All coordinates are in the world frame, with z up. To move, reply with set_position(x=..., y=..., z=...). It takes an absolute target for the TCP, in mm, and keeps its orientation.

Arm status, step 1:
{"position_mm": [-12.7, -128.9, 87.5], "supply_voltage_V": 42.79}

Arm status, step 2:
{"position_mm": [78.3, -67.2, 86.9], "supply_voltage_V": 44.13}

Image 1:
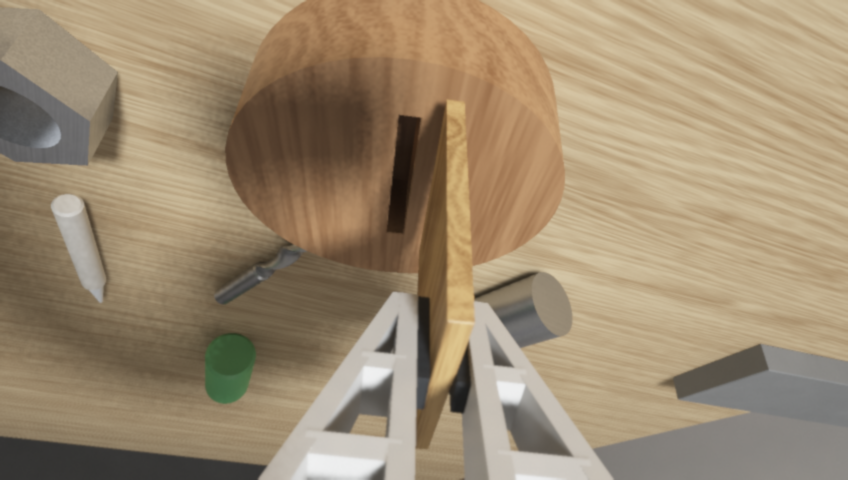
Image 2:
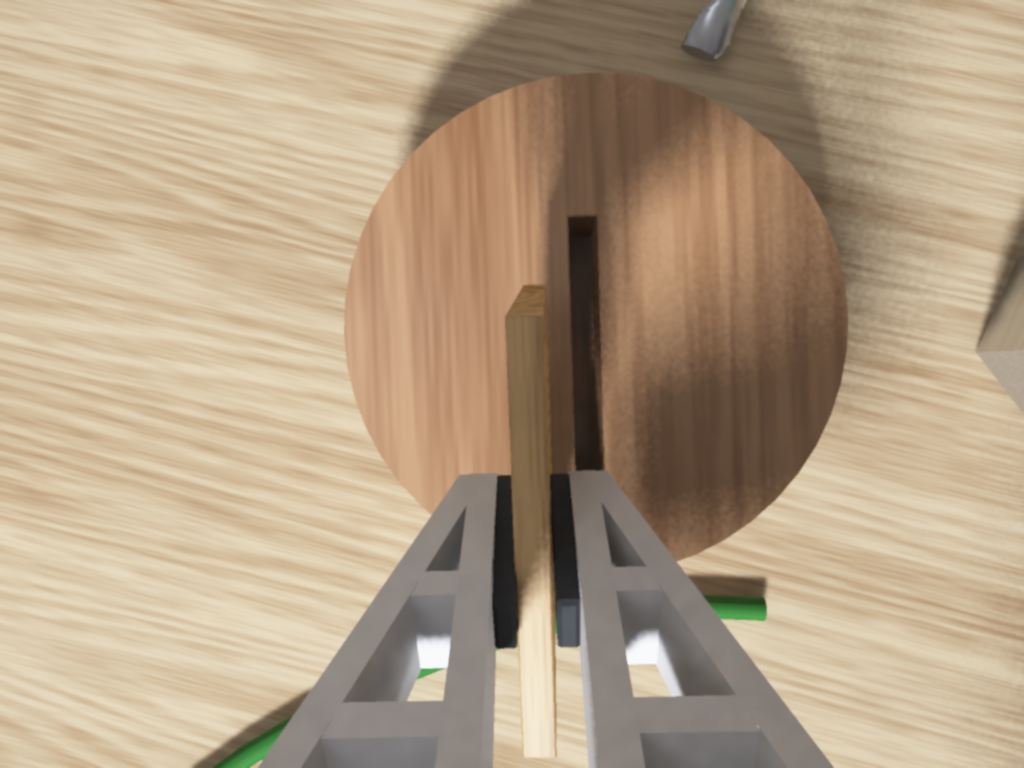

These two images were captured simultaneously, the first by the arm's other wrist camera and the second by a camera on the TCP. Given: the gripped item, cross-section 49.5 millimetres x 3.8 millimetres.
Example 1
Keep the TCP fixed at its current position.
set_position(x=78.3, y=-67.2, z=86.9)
